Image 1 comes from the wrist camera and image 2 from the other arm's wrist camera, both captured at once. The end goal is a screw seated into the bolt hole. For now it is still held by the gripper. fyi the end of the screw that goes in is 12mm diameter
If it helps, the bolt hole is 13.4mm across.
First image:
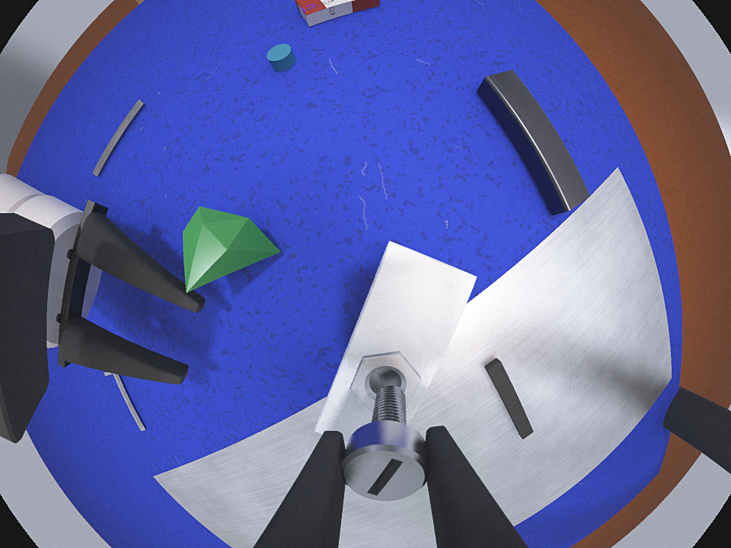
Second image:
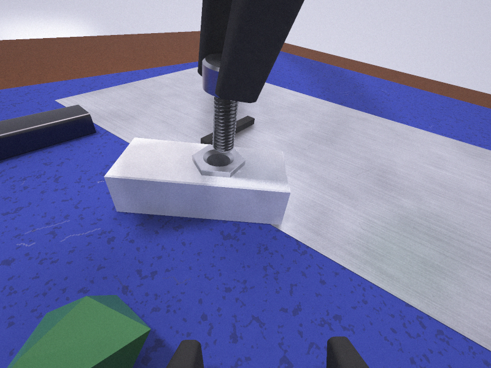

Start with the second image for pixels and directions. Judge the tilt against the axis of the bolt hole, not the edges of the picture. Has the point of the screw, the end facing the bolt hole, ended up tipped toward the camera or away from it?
Away from it
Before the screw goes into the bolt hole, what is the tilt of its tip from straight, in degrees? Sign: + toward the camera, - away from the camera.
-4°
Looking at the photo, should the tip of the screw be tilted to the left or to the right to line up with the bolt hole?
To the right.
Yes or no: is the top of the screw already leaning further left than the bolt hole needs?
no
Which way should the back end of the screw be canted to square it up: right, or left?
It should be canted left.
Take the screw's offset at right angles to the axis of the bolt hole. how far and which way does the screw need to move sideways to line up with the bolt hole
2.2 mm left
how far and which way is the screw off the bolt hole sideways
2.2 mm right
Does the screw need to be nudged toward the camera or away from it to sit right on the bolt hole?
Toward it
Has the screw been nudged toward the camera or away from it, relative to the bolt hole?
Away from it
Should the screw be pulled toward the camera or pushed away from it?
pulled
